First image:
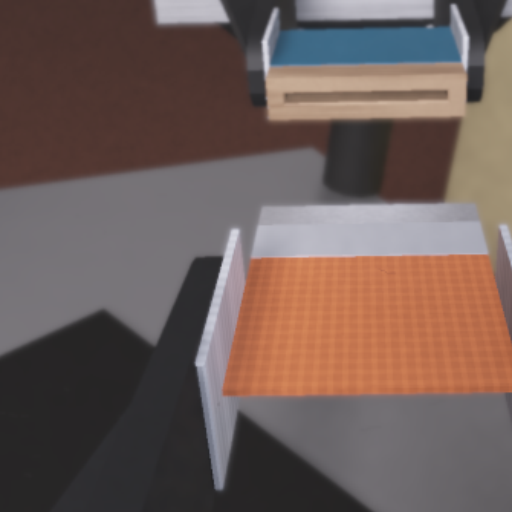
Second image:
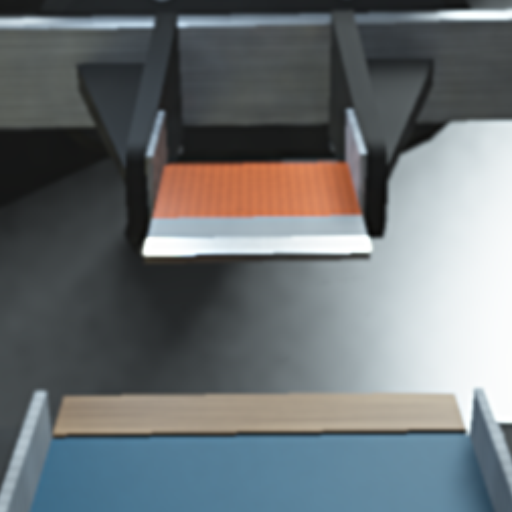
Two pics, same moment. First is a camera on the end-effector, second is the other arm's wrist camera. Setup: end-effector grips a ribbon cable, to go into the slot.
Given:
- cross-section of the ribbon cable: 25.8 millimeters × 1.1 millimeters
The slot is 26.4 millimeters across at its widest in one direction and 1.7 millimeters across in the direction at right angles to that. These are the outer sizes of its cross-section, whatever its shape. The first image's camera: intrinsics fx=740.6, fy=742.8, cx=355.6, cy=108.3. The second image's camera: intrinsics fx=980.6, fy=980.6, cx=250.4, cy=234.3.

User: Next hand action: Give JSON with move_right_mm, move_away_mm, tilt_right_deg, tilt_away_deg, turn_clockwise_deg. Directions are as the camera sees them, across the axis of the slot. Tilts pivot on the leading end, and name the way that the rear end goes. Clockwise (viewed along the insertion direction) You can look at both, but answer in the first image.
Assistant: {"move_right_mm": 0.0, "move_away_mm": 0.0, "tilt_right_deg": 0, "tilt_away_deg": 0, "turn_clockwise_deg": 0}
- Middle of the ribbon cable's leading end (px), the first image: (368, 208)
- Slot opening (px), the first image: (366, 97)
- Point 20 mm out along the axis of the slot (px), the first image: (367, 157)
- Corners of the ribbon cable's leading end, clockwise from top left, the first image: (261, 206), (475, 202), (474, 210), (262, 214)
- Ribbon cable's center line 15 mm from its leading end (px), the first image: (370, 288)
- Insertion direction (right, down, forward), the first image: [0.00, -0.42, 0.91]
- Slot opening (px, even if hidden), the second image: (259, 431)
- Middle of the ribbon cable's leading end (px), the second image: (257, 257)
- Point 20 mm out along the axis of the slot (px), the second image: (258, 313)
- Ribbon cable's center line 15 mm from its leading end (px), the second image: (256, 205)
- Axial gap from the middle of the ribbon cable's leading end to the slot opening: 33.0 mm
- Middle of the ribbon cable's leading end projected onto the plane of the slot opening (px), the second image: (259, 431)
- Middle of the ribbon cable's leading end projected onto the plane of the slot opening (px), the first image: (366, 97)
